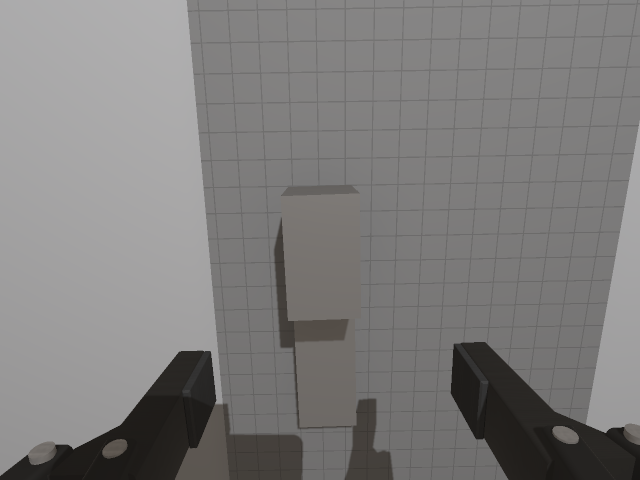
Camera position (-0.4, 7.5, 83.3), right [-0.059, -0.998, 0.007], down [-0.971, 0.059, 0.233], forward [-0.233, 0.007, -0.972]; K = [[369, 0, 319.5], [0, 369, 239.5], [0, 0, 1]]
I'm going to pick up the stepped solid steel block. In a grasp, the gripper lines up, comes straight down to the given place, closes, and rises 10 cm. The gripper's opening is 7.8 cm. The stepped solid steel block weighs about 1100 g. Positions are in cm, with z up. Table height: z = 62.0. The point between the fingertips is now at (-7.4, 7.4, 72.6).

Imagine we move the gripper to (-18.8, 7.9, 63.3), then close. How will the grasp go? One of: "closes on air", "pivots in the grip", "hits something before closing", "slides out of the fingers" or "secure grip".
closes on air
